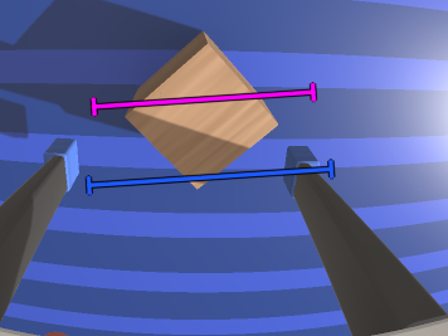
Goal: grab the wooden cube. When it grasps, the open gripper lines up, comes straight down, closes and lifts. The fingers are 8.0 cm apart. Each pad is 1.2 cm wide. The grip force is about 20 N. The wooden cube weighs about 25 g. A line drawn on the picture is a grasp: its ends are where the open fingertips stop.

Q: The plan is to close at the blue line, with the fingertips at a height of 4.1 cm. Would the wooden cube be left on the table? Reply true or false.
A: true
